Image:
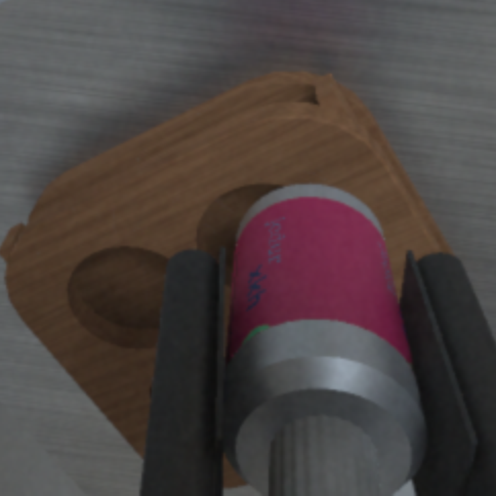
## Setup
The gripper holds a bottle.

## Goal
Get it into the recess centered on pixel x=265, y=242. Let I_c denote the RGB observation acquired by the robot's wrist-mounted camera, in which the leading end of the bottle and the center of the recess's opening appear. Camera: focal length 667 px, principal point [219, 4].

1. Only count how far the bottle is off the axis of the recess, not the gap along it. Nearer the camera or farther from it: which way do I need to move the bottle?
Farther from it.

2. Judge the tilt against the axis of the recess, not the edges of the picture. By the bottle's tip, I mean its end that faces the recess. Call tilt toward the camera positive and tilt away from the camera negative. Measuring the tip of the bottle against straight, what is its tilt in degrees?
-2°

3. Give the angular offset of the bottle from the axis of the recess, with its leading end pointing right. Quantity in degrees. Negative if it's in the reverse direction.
1
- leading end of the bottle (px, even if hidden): [309, 238]
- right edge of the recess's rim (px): [336, 241]
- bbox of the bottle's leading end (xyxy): [250, 188, 369, 286]
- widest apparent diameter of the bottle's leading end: 119 px
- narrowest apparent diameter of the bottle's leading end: 98 px
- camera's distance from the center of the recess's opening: 12.0 cm
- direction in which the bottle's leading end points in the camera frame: [0.09, -0.32, 0.94]
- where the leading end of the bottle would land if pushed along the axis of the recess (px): [306, 206]
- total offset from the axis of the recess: 10.1 mm
